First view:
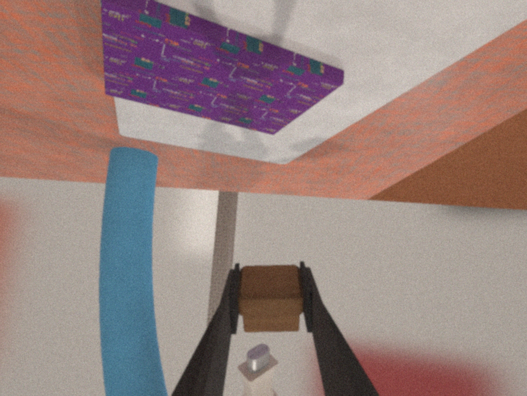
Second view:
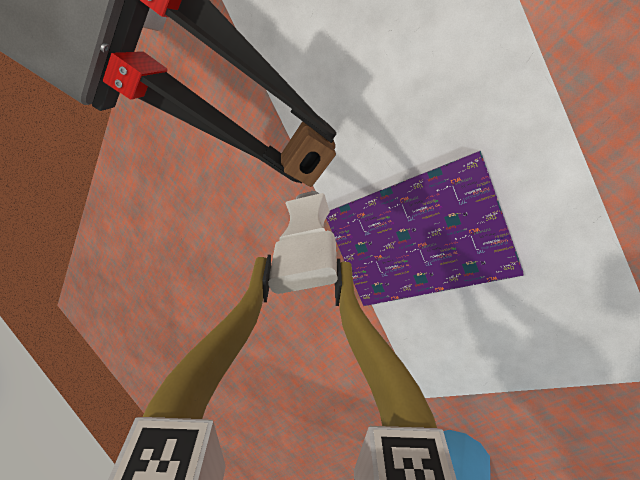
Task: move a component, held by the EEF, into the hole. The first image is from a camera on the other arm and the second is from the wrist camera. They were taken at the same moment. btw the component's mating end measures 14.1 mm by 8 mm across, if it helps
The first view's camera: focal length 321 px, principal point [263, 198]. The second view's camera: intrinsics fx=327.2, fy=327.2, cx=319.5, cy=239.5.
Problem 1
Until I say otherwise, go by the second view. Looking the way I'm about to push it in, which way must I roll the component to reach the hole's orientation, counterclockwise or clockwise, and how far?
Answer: Counterclockwise, 40°.
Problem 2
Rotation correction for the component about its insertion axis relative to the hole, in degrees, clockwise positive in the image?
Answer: -40
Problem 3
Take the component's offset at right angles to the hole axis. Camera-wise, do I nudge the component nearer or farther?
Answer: nearer
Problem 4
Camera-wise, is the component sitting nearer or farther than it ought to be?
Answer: farther
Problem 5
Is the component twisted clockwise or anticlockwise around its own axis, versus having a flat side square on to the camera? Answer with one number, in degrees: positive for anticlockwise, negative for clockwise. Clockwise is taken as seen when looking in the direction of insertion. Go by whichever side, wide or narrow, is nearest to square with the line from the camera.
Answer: +20
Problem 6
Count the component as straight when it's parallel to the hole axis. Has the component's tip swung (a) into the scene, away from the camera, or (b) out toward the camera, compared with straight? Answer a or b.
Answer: a
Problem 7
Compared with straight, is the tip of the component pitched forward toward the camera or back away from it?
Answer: The tip is pitched back away from the camera.
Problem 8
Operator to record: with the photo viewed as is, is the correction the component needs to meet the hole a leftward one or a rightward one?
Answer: Rightward
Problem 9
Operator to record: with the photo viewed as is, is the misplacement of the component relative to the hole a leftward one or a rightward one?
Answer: Leftward
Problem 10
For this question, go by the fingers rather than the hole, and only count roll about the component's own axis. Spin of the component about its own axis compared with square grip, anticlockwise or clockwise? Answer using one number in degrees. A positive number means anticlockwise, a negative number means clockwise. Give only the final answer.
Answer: +19
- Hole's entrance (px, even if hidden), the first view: [271, 315]
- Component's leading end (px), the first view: [258, 351]
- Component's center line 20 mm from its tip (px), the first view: [258, 378]
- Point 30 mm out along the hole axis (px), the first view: [272, 355]
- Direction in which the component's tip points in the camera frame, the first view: [0.01, -0.94, -0.34]
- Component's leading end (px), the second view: [308, 198]
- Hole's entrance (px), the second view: [309, 162]
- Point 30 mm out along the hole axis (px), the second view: [314, 187]
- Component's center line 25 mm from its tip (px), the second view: [306, 224]
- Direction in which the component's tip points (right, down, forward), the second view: [0.01, -0.60, 0.80]
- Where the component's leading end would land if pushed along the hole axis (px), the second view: [304, 174]
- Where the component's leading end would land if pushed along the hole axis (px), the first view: [255, 313]
